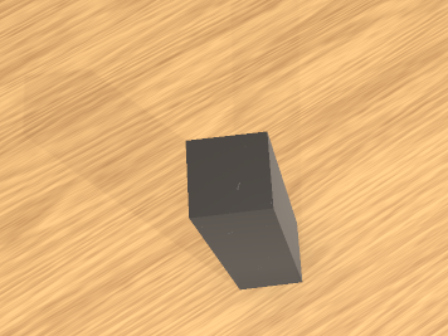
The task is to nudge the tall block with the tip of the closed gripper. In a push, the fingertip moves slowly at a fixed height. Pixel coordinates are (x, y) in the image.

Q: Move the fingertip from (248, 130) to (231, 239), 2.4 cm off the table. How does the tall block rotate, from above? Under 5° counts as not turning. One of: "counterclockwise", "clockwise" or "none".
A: counterclockwise
